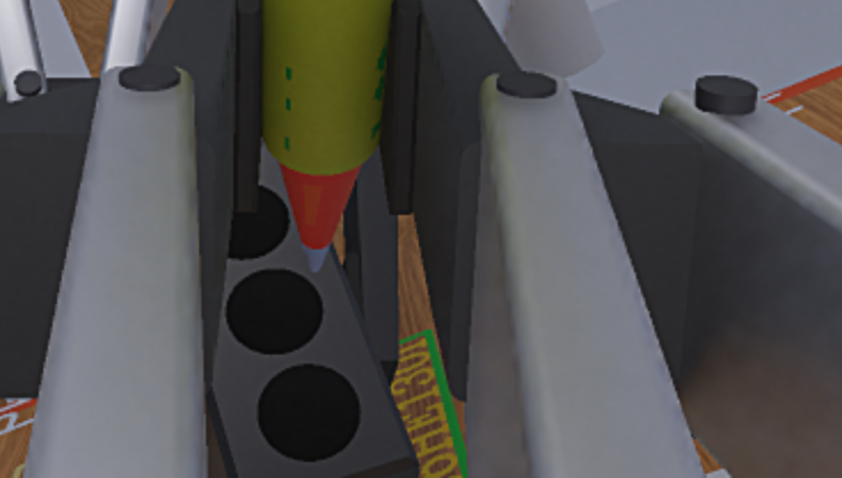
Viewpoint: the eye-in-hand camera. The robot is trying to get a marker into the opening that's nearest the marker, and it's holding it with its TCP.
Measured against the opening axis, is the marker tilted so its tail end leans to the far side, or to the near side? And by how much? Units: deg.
Far side, 3.9°
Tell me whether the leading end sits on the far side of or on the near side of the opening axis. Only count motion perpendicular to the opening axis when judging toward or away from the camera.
Far side
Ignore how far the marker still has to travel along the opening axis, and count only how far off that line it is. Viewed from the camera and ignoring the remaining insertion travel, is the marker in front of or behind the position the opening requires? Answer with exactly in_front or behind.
behind
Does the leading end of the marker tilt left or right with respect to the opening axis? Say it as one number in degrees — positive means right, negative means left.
+0.2
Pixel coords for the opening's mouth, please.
(309, 411)
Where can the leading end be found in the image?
(315, 268)
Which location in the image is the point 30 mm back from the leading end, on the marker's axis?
(322, 94)
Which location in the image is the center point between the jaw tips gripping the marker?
(323, 54)
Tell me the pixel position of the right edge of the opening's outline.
(360, 413)
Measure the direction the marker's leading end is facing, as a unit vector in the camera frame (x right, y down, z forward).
[-0.04, 0.78, 0.62]
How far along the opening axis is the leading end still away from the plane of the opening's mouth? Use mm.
26.2 mm
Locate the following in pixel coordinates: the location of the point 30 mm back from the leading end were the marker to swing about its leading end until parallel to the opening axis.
(323, 109)
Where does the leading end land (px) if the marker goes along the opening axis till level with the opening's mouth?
(309, 377)
